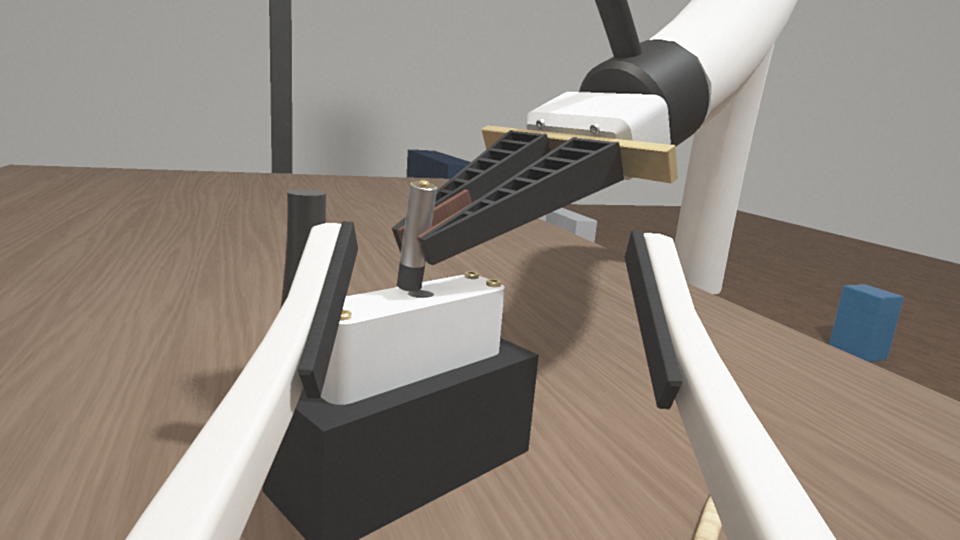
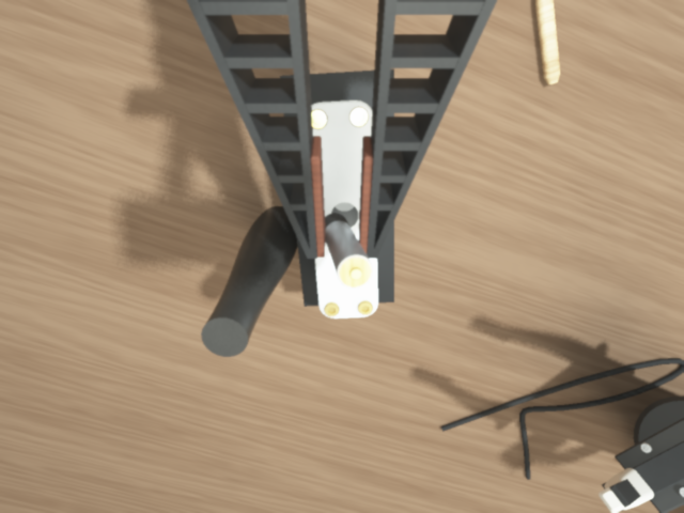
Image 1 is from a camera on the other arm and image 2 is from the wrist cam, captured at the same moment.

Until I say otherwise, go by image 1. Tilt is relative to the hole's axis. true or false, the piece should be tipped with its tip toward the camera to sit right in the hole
true
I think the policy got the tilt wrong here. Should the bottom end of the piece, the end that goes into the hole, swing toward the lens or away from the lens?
toward
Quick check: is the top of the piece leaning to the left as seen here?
No.
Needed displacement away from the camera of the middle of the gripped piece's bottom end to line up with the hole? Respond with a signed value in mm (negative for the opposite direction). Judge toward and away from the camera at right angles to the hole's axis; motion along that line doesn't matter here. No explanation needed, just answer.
-1.5
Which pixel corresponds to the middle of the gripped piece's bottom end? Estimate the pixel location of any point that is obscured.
(409, 286)
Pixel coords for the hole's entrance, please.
(420, 294)
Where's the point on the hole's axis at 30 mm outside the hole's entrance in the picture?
(424, 223)
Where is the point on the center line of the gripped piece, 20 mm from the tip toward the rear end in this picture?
(415, 242)
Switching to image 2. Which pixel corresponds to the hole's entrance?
(344, 215)
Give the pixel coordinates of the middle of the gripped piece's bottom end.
(334, 225)
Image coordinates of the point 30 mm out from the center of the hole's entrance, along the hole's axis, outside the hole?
(345, 242)
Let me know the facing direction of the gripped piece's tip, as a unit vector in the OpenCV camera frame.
[-0.16, -0.38, 0.91]
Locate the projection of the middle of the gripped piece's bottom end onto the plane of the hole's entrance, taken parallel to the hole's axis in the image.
(334, 223)
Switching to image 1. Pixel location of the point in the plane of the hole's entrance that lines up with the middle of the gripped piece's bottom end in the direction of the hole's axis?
(408, 292)
